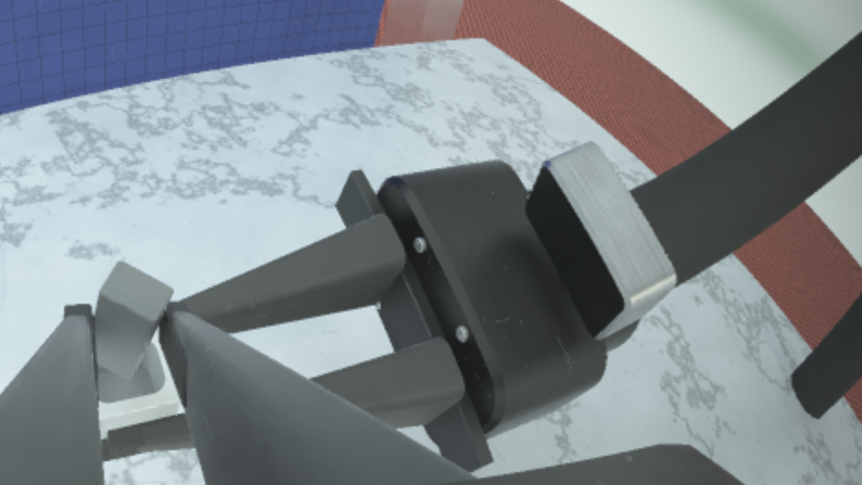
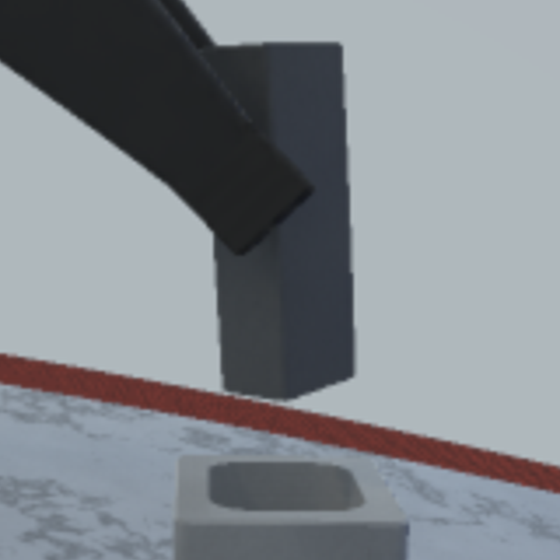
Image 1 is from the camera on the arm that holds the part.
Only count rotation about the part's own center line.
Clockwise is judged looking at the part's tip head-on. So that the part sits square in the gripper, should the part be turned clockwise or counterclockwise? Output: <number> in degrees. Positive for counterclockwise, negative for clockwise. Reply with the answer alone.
-32
